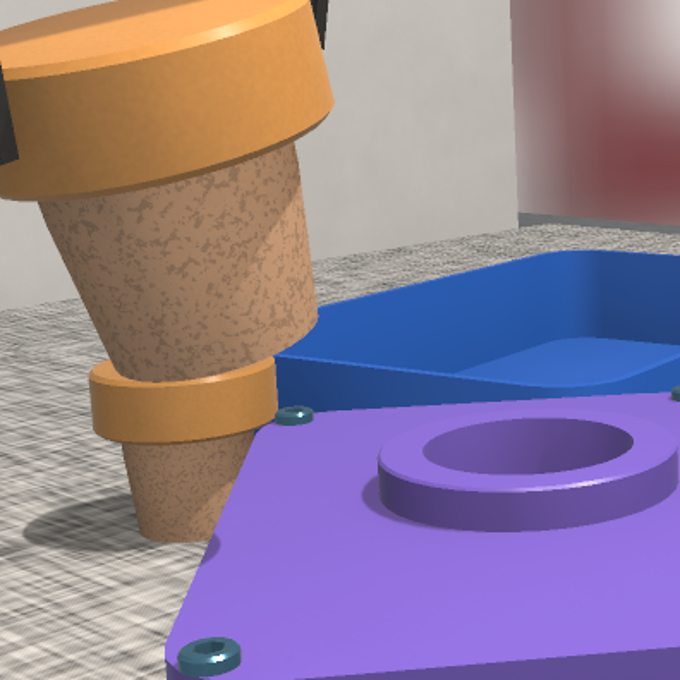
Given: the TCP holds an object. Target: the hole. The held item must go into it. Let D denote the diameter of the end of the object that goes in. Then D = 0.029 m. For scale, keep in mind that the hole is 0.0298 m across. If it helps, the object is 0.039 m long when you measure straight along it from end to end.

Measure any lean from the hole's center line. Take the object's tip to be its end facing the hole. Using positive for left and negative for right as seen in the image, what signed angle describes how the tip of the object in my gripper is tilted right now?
-10°

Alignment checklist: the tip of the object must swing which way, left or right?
left

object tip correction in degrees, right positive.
-10

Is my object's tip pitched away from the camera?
Yes.

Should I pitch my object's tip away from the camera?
No.

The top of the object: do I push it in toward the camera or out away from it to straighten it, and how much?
Out away from the camera, 10 degrees

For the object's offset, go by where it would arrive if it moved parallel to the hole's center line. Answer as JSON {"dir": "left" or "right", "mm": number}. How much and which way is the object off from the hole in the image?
{"dir": "left", "mm": 39.1}

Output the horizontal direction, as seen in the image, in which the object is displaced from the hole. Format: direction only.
left

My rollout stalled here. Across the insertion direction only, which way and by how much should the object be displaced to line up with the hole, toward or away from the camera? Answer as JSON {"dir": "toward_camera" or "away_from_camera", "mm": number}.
{"dir": "away_from_camera", "mm": 19.0}

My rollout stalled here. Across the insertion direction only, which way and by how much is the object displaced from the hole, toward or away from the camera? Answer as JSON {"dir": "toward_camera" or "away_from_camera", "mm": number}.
{"dir": "toward_camera", "mm": 19.0}
